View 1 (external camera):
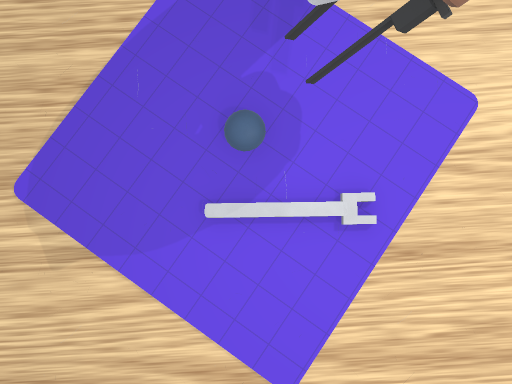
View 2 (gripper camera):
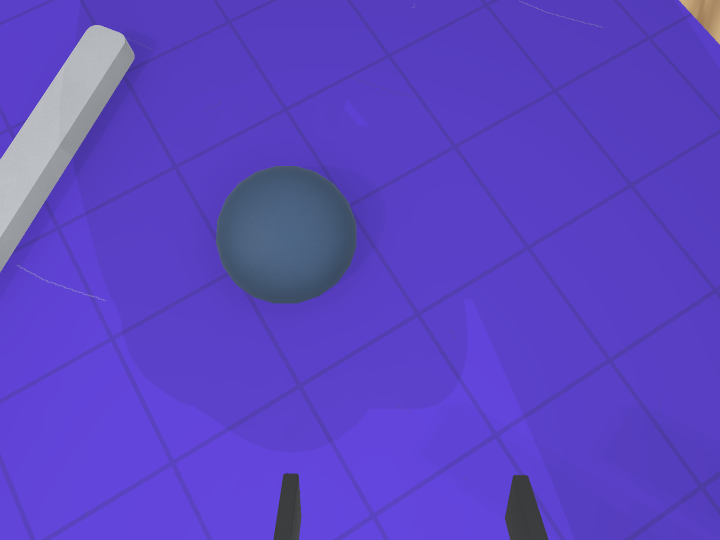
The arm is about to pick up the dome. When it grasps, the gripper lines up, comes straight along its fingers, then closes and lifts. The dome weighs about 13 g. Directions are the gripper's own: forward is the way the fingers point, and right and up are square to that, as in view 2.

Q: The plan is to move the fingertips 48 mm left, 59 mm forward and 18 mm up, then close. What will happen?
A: A finger hits the dome on the way in.
